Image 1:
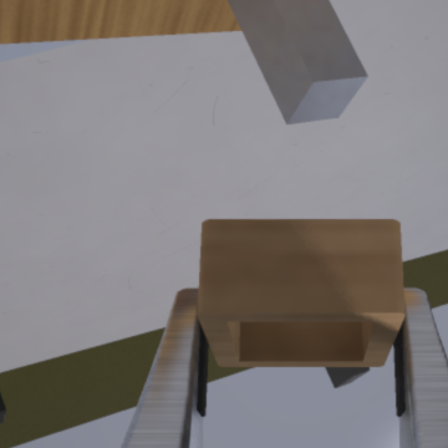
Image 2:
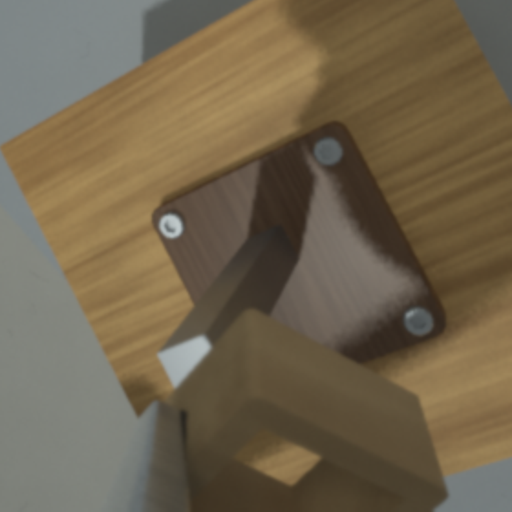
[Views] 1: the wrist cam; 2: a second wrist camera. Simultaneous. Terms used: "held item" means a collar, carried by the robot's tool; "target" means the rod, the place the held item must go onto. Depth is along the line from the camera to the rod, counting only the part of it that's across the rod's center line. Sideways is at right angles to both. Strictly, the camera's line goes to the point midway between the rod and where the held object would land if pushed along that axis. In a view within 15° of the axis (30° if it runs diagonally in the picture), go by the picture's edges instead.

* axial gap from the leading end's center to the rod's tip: 1.64 cm
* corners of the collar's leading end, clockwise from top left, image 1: (200, 218), (401, 218), (380, 290), (221, 290)
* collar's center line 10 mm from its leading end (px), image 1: (301, 318)
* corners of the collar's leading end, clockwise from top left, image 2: (248, 303), (422, 396), (297, 510), (133, 433)
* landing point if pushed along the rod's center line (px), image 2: (297, 358)
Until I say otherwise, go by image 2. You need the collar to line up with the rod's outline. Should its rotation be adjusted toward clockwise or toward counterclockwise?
It should be adjusted toward clockwise.
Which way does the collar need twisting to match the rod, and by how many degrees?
Clockwise, 25°
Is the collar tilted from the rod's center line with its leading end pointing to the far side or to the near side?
near side
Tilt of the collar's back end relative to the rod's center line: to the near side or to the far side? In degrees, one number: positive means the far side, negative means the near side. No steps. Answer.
10
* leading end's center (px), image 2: (275, 415)
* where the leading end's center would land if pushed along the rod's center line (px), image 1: (260, 170)
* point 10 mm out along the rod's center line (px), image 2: (173, 402)
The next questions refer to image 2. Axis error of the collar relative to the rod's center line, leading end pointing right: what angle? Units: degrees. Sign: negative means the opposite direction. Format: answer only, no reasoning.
-22
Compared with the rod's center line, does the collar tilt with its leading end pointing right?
no
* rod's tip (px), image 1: (326, 101)
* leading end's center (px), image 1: (301, 258)
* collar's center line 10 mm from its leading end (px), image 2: (280, 482)
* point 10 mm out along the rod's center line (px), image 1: (355, 159)
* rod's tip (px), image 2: (193, 370)
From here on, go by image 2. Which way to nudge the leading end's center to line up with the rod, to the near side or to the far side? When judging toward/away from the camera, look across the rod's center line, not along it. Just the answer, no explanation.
far side
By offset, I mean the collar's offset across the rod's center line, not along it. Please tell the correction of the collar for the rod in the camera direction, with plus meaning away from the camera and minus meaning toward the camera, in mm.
+11.6 mm
